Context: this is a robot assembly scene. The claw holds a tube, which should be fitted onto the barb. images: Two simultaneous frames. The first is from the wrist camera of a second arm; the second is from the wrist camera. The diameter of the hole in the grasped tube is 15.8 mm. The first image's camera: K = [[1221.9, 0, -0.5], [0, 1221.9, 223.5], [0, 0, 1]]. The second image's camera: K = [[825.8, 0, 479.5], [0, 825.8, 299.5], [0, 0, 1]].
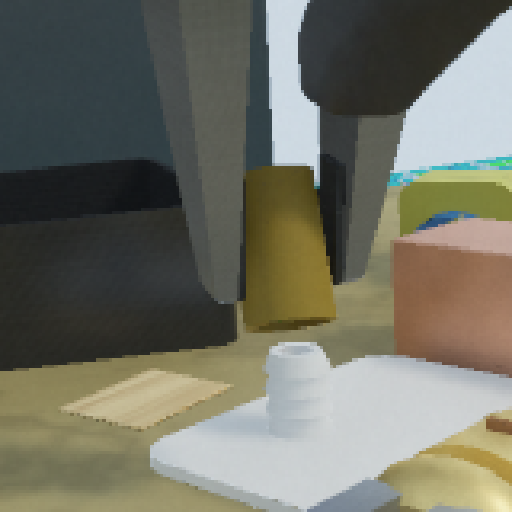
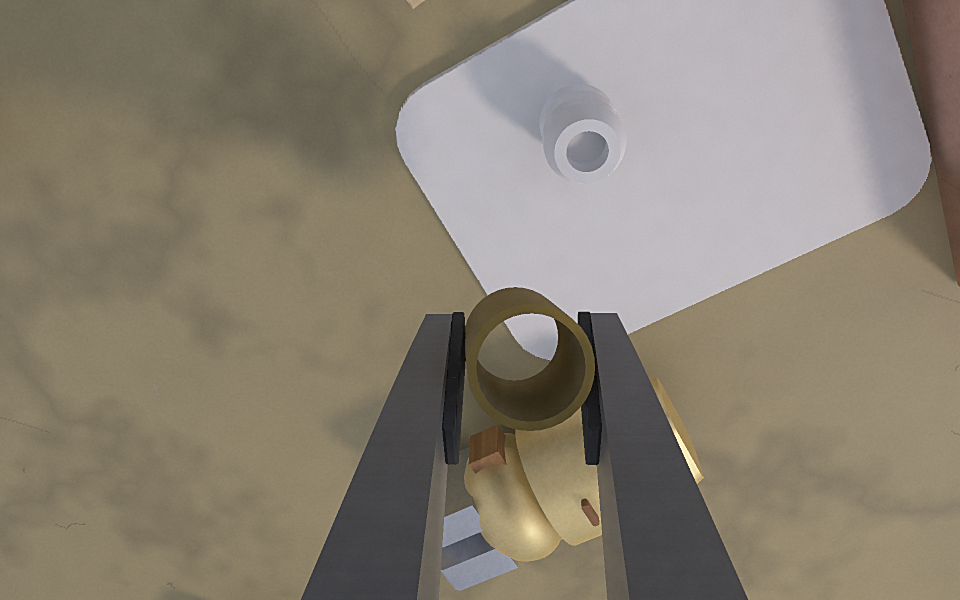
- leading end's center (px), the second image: (514, 337)
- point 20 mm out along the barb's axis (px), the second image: (600, 190)
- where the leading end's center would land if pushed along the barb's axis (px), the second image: (512, 298)
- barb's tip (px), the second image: (587, 151)
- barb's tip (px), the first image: (296, 349)
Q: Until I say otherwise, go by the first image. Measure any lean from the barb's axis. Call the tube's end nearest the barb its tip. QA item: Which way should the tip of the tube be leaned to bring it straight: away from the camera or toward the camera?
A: The tip should be leaned 22.1° away from the camera.
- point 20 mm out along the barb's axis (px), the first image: (292, 265)
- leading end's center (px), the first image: (291, 325)
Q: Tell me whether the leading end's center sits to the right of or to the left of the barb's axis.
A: left
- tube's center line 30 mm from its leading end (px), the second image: (530, 366)
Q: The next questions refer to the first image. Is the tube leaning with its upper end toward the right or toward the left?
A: Its upper end is leaning toward the left.
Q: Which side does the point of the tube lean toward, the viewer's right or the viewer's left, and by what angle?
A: The viewer's right, 5.9°
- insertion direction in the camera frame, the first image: [0.09, 0.98, 0.18]
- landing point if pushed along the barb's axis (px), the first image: (294, 396)
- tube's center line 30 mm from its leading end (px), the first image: (269, 183)
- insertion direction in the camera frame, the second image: [0.01, -0.47, 0.88]
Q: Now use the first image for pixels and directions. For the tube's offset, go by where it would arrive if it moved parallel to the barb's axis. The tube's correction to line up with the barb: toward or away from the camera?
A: Away
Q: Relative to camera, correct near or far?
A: Far
